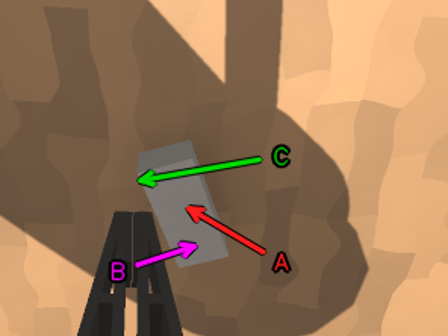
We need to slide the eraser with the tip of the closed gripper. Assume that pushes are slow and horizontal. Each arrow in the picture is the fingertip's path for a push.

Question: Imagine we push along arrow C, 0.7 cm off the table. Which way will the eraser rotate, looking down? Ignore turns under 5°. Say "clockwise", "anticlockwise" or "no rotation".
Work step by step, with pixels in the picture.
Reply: The push goes from (259, 159) to (140, 180).
In the picture, it goes mostly left.
The center of mass is at (184, 206).
The push's line passes above the center of mass.
Pushing left, above the center of mass, turns it counterclockwise.
Answer: anticlockwise
